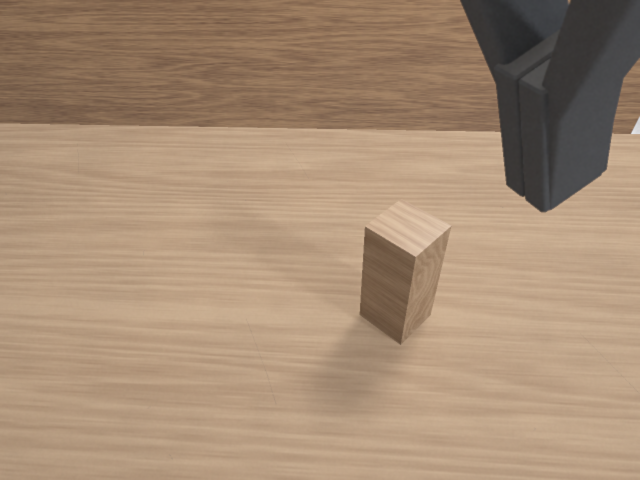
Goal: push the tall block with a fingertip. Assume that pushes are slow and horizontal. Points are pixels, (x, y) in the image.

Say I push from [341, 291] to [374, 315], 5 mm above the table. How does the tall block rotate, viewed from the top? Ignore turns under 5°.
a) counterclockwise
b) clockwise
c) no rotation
a
